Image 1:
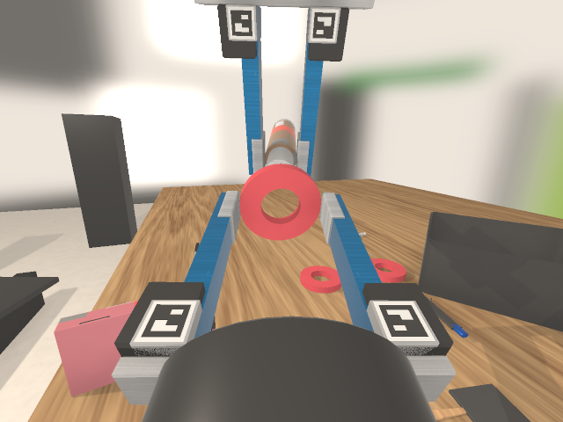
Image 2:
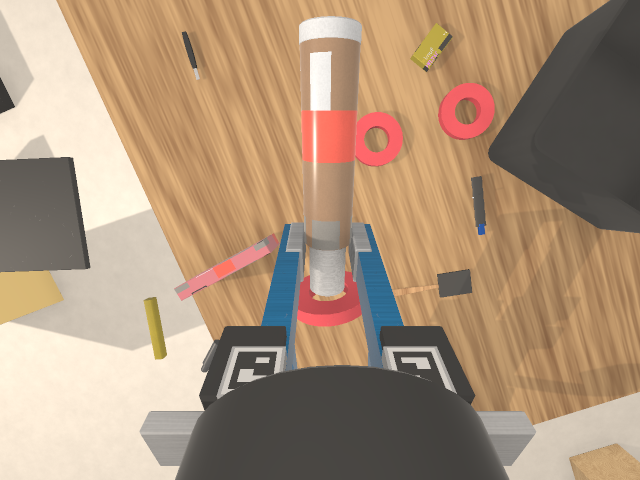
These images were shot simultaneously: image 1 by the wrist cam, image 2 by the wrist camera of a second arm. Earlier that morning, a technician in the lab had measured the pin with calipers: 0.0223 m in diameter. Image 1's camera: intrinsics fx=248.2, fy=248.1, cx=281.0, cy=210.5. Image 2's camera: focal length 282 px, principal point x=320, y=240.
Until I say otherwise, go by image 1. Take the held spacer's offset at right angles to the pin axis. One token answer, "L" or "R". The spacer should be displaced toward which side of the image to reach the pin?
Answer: L
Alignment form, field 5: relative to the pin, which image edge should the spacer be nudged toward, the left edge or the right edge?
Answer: Left edge
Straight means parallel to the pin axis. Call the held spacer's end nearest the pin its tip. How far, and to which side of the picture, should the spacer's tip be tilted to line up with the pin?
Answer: 7° to the right
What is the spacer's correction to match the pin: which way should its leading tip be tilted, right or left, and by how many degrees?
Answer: Right, 7 degrees
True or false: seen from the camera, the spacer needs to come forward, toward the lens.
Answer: True
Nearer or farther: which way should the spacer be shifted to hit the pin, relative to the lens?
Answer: Nearer
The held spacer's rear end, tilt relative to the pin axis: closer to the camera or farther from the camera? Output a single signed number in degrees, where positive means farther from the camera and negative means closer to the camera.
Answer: -3
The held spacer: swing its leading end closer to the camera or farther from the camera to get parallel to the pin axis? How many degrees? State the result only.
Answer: Closer, 3°
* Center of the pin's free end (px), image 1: x=279, y=173
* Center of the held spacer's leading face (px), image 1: x=279, y=201
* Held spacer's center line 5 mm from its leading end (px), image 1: x=280, y=204
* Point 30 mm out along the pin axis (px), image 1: x=277, y=191
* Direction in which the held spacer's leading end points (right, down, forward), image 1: [-0.10, -0.48, 0.87]
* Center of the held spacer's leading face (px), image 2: x=328, y=289
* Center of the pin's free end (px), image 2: x=327, y=286
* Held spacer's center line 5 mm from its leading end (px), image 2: x=329, y=295
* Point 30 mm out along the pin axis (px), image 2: x=326, y=323
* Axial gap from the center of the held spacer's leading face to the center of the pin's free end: 1.4 cm
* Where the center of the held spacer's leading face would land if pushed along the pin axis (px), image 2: x=328, y=273
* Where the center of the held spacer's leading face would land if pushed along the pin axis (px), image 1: x=280, y=193
